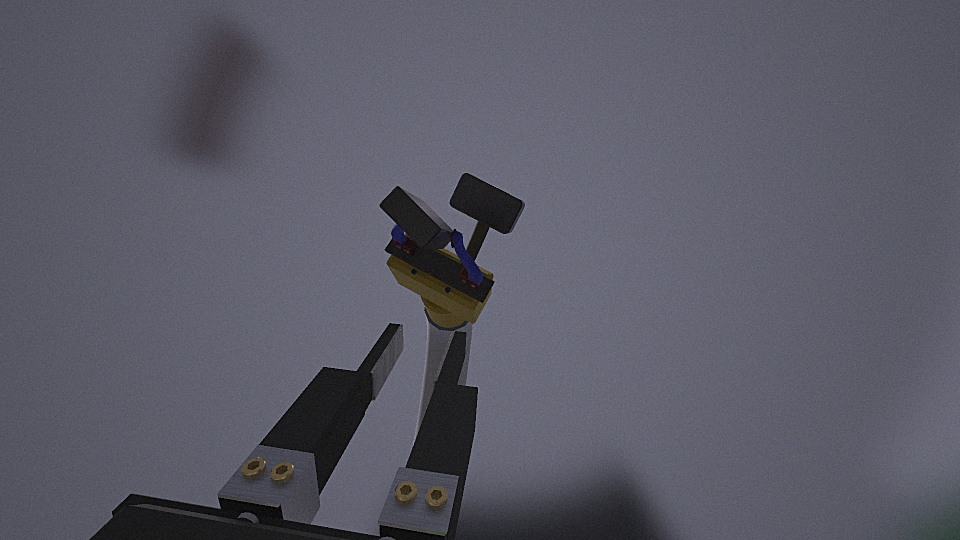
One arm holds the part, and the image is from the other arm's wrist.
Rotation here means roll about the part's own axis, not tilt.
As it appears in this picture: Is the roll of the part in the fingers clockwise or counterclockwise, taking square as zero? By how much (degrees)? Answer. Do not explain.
clockwise, 18 degrees
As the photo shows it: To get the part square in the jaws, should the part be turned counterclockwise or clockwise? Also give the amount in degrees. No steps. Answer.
counterclockwise, 18 degrees
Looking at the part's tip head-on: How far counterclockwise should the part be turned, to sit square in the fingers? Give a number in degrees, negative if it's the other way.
+18
